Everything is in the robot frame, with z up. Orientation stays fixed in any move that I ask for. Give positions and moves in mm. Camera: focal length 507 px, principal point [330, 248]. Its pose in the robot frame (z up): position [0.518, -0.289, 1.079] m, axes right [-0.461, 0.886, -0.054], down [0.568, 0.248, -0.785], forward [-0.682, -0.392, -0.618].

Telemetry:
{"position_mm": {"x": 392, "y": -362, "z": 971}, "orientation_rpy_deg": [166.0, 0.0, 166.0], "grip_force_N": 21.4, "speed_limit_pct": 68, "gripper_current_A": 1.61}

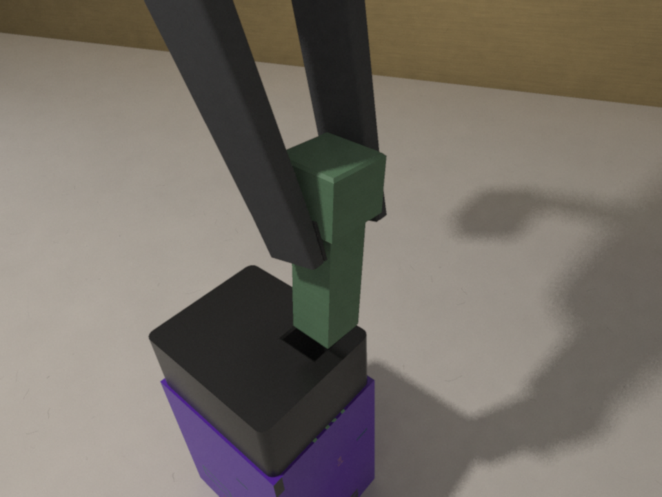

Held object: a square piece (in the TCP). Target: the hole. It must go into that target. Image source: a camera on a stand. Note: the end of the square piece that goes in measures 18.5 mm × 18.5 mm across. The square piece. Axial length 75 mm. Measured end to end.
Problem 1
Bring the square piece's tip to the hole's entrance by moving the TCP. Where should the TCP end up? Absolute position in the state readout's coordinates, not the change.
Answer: {"x": 389, "y": -371, "z": 958}
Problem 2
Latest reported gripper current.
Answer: 1.61 A
